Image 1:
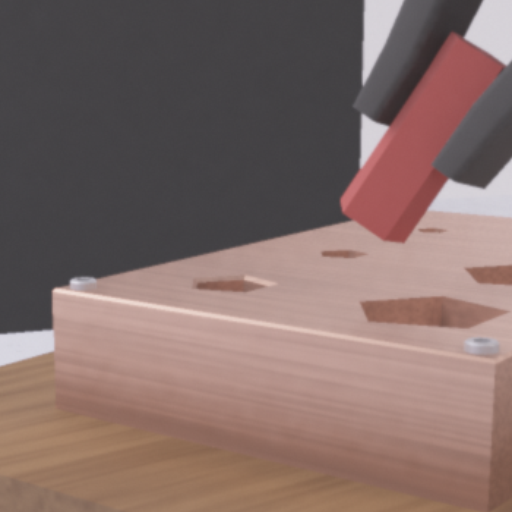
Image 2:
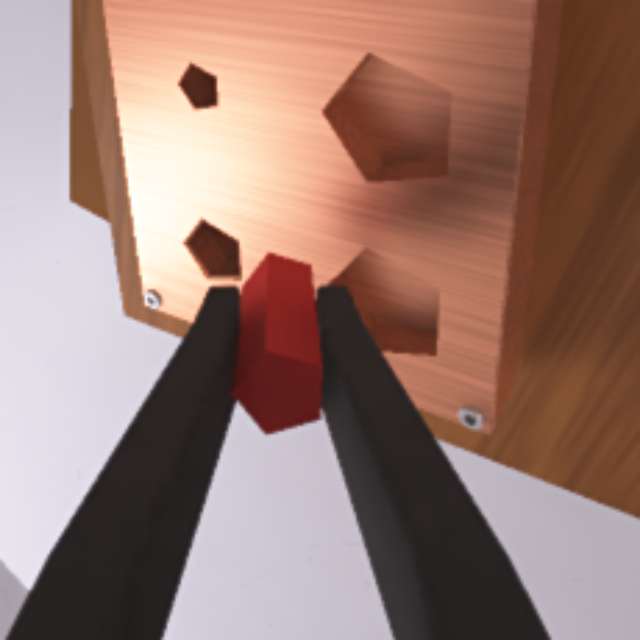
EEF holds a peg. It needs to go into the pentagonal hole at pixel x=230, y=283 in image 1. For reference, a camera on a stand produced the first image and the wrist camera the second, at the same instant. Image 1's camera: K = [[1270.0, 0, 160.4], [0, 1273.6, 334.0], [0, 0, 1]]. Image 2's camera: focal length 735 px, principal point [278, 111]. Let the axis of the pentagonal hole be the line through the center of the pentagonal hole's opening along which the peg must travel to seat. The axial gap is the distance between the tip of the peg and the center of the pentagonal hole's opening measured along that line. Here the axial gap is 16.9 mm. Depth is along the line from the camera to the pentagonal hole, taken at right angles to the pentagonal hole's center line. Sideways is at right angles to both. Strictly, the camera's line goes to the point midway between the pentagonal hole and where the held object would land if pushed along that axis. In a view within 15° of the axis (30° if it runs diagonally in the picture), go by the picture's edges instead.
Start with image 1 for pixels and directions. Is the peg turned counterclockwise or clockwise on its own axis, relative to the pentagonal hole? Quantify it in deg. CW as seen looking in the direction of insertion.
Counterclockwise, 1°
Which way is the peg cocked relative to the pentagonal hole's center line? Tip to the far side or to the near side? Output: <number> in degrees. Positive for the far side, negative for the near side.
8
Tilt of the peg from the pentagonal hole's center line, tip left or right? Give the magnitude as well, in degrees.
Left, 32°
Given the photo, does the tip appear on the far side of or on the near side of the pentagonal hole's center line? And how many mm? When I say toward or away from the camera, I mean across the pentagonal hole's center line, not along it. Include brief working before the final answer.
Image 1: tip at [369, 222], pentagonal hole at [230, 283]
Image 2: tip at [280, 285], pentagonal hole at [214, 252]
Let g be the gap along the axis, d the offset away from image 1's camera, and s the offset to the right in image 1
s ≈ 33.6 mm
In image 1 it looks 14.4 mm out along the axis: 0.98 g + 0.19 d - 0.01 s = 14.4
In image 2 it looks 17.7 mm across the axis (down is positive): -0.97 d + 0.26 s = 17.7
Solving: g = 16.8 mm, d = -9.2 mm
Final answer: Near side, 9.2 mm
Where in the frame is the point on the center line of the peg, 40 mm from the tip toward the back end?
[468, 78]
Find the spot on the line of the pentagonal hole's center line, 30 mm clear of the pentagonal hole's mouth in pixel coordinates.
[231, 163]
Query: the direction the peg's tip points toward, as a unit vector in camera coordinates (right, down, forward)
[-0.50, 0.79, 0.36]
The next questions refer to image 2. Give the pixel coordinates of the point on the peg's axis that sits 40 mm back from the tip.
[281, 374]
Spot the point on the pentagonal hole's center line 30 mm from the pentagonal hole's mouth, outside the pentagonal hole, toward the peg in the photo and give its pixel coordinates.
[150, 310]
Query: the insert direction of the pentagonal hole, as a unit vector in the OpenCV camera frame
[0.50, -0.37, 0.78]
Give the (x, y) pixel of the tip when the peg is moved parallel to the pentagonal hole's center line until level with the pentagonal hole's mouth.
[311, 251]
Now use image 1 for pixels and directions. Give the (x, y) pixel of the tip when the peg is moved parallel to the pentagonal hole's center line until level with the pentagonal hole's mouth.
[367, 292]
